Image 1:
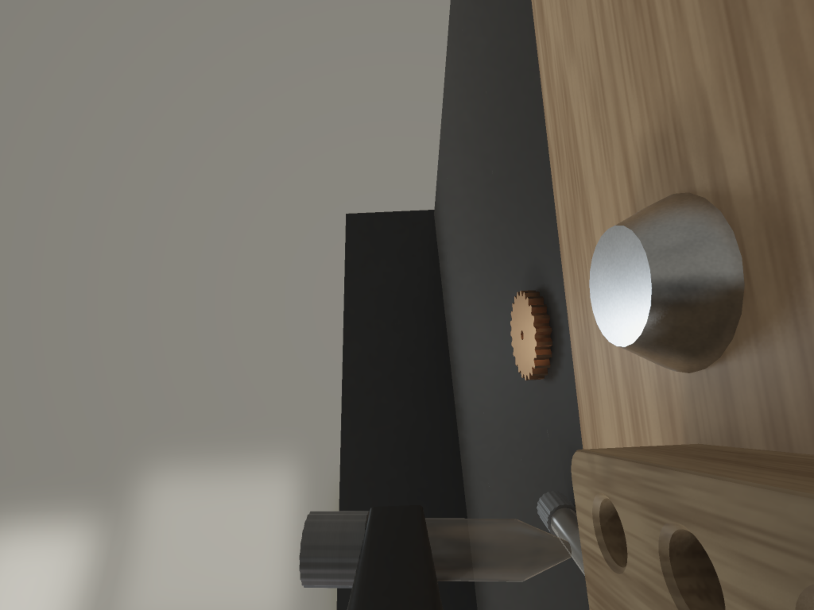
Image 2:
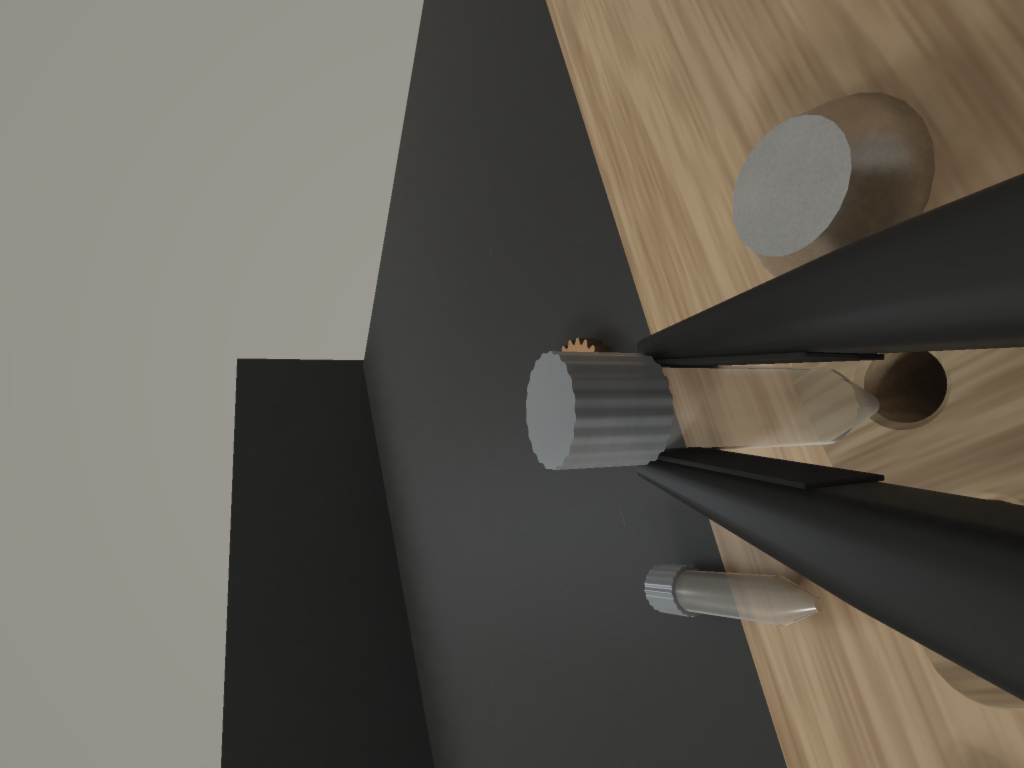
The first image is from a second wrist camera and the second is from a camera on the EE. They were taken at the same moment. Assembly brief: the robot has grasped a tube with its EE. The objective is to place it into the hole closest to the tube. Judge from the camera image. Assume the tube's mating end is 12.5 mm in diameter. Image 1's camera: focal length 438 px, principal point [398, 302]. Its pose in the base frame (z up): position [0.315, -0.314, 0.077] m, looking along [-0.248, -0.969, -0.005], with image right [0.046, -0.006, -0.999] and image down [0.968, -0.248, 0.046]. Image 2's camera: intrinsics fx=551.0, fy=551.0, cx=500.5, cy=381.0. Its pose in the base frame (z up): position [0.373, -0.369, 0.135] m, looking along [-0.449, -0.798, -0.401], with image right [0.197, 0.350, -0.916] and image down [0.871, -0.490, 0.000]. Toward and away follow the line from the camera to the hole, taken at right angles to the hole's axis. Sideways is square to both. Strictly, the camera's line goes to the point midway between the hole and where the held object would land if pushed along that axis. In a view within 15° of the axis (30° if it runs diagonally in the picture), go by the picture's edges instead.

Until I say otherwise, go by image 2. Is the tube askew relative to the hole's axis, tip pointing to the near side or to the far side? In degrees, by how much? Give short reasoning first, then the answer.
Tip at [870, 404]
50 mm back along its center line: [613, 409]
If it were straight, that would be at [627, 411]
The difference has a component of 14.7 px to the far side
At about 4.41 px/mm, that's 14.7 / 4.41 = 3.3 mm
Its back end leans asin(3.3 / 50) = 4° that way, so its tip points to the near side
Answer: near side, 4°
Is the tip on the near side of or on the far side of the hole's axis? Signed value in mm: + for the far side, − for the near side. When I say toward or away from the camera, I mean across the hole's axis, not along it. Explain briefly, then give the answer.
Image 2: tip at [870, 404], hole at [898, 384]
Image 1: tip at [569, 549], hole at [608, 532]
Let g be the gap along the axis, d the offset away from image 2's camera, and s the offset downward in image 2
s ≈ 3.5 mm
In image 2 it looks 3.9 mm out along the axis: 0.51 g + 0.86 d - 0.02 s = 3.9
In image 1 it looks 9.0 mm out along the axis: 0.93 g + 0.28 d + 0.25 s = 9.0
Solving: g = 8.9 mm, d = -0.7 mm
Answer: -0.7
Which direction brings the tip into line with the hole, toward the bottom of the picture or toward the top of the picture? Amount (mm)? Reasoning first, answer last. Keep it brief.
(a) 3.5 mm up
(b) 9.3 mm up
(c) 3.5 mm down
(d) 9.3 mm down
Tip at [870, 404], hole at [898, 384]
Gap along the axis ≈ 9.0 mm
Pushed straight in, it lands at [903, 403]
Its miss has a component of 19.8 px toward the bottom of the picture
Scale that way ≈ 5.67 px/mm
Offset = 19.8 / 5.67 = 3.5 mm
Answer: a
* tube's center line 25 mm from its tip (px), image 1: [458, 548]
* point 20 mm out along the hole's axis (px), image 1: [520, 536]
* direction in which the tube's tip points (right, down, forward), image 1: [1.00, -0.03, -0.06]
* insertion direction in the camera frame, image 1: [1.00, -0.05, 0.01]
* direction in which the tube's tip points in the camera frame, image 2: [0.94, 0.00, 0.34]
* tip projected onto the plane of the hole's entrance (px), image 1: [609, 547]
